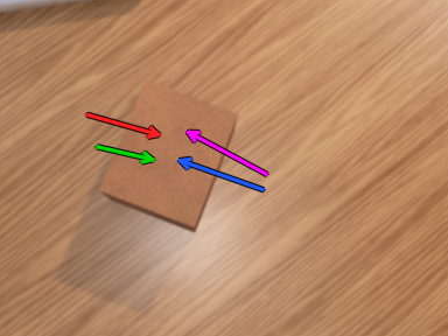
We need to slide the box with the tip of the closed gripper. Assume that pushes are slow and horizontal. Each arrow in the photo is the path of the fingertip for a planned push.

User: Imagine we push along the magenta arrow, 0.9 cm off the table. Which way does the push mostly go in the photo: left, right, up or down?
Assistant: left

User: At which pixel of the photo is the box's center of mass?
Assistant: (171, 159)

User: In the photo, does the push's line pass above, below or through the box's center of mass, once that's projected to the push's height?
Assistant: Above it

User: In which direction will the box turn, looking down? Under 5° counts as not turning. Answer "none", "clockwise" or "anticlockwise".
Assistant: anticlockwise
